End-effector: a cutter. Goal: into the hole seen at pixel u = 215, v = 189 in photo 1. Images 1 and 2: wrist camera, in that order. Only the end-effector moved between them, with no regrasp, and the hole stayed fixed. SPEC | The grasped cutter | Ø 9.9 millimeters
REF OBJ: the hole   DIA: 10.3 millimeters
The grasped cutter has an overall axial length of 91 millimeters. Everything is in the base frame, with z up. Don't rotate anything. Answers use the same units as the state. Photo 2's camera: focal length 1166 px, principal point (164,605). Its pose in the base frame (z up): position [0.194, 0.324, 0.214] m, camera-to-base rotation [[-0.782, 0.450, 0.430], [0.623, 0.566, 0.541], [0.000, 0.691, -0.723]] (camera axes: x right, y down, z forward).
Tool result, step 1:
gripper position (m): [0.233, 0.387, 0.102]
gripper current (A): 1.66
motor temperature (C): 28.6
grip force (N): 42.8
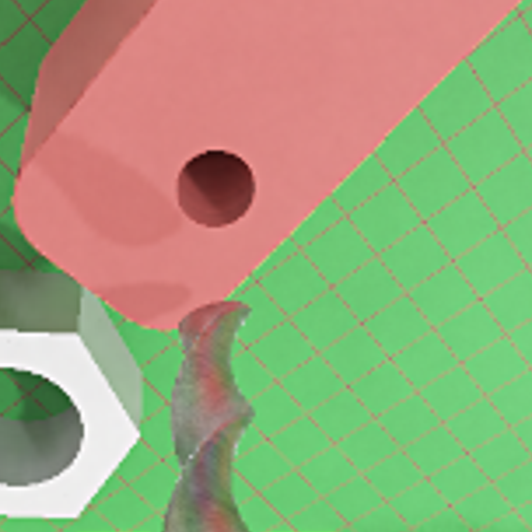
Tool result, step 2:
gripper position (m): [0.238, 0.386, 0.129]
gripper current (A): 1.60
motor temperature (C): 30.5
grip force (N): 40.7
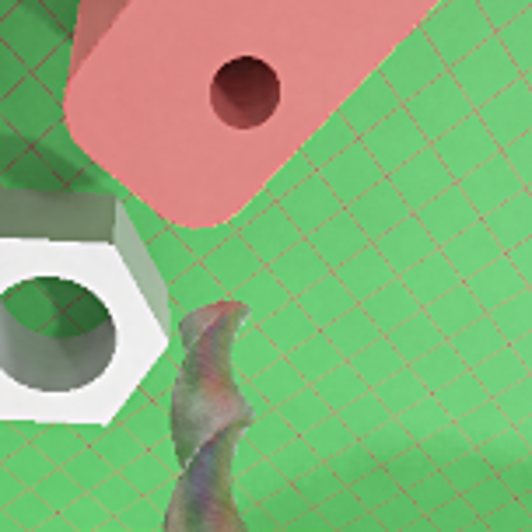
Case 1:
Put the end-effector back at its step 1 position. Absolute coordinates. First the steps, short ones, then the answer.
Now at [0.238, 0.386, 0.129]
Move by [-0.005, 0.001, -0.027]
x: 0.238 - 0.005 = 0.233
y: 0.386 + 0.001 = 0.387
z: 0.129 - 0.027 = 0.102
Final answer: [0.233, 0.387, 0.102]
